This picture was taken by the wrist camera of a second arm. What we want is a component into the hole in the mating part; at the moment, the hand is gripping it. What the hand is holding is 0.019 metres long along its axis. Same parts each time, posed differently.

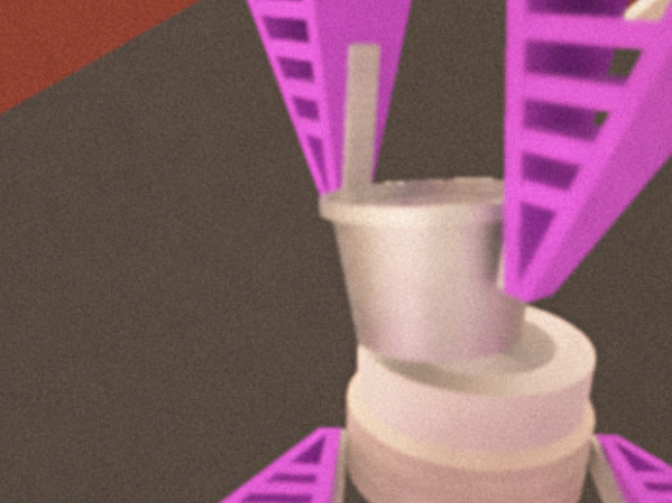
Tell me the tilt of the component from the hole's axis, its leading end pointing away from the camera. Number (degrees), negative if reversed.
-5

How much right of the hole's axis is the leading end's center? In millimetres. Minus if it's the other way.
-5
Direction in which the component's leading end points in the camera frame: [0.05, 0.96, 0.27]

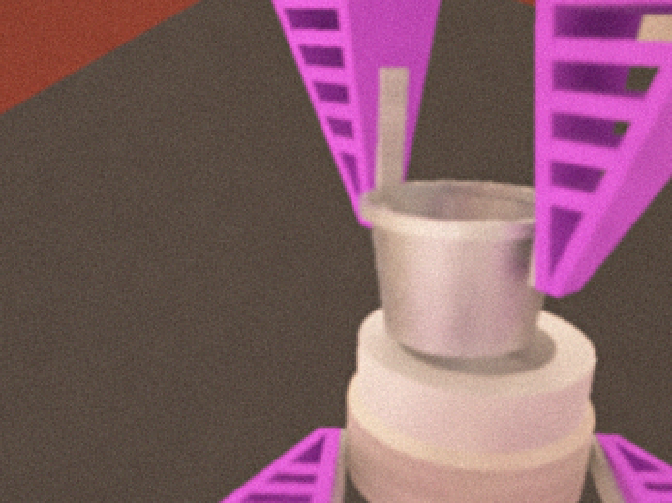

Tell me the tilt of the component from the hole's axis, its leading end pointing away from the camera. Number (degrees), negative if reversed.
-1

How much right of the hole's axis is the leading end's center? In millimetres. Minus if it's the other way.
-3
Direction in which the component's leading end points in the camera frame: [-0.02, 0.94, 0.33]

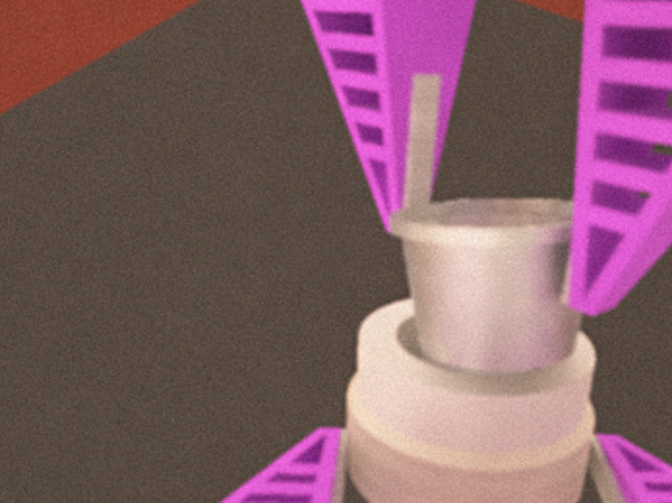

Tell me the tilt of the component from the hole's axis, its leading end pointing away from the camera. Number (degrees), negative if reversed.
-5

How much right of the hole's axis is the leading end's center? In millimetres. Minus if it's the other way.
+3
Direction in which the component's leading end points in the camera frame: [0.03, 0.97, 0.26]

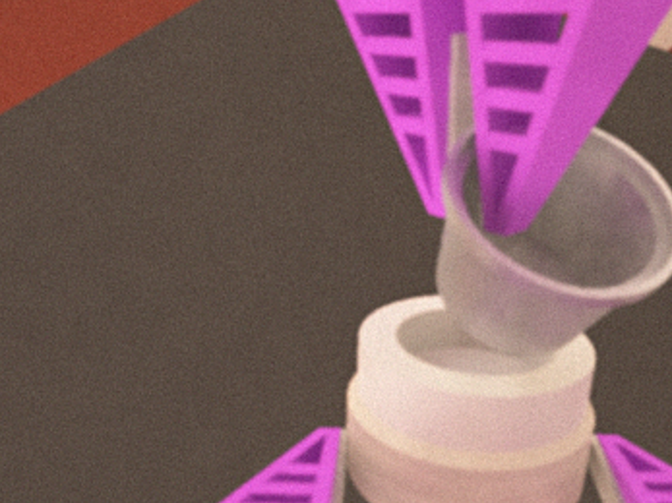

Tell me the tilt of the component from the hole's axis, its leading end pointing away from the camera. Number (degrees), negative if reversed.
+31

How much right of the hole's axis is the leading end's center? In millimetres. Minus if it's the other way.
+5
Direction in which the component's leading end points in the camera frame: [-0.19, 0.57, 0.80]
